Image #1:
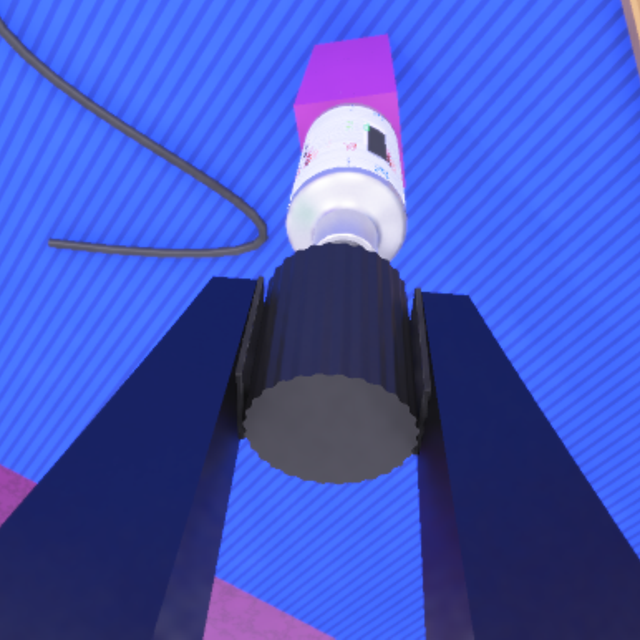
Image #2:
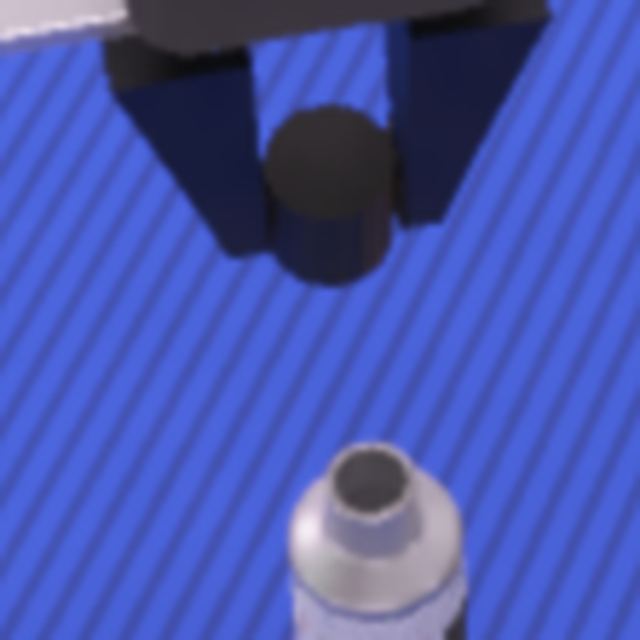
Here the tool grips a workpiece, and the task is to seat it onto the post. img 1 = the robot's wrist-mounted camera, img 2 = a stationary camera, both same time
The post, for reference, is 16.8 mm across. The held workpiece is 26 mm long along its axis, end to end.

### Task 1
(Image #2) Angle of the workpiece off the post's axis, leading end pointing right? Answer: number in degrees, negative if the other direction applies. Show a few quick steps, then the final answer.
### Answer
Leading end at (330, 231)
20 mm back along its center line: (329, 178)
If it were straight, that would be at (324, 165)
The difference has a component of 3.8 px right
At about 5.84 px/mm, that's 3.8 / 5.84 = 0.7 mm
Its tail end leans asin(0.7 / 20) = 2° that way, so its leading end points left
So: -2
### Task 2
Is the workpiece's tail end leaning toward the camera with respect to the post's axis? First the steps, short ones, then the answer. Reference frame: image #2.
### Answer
Leading end at (330, 231)
20 mm back along its center line: (329, 178)
If it were straight, that would be at (324, 165)
The difference has a component of 12.7 px toward the camera
At about 4.74 px/mm, that's 12.7 / 4.74 = 2.7 mm
Its tail end leans asin(2.7 / 20) = 8° that way, so its leading end points away from the camera
So: Yes
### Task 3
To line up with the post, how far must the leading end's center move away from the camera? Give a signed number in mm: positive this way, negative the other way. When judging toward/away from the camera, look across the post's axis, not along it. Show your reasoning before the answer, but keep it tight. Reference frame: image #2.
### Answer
Image #2: leading end at (330, 231), post at (370, 480)
Image #1: leading end at (336, 298), post at (343, 264)
Let g be the gap along the axis, d the offset away from image #2's camera, and s the offset to the right in image #2
s ≈ -3.4 mm
In image #2 it looks 44.1 mm out along the axis: 0.51 g + 0.86 d = 44.1
In image #1 it looks 5.6 mm out along the axis: 0.51 g - 0.86 d + 0.1 s = 5.6
Solving: g = 49.1 mm, d = 22.2 mm
So: -22.2
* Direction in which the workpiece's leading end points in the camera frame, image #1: [0.08, -0.59, 0.80]
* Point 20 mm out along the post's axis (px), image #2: (366, 422)
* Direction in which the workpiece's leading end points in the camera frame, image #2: [-0.04, 0.49, 0.87]
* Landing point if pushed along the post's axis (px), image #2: (343, 380)
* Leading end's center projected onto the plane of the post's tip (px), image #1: (345, 180)
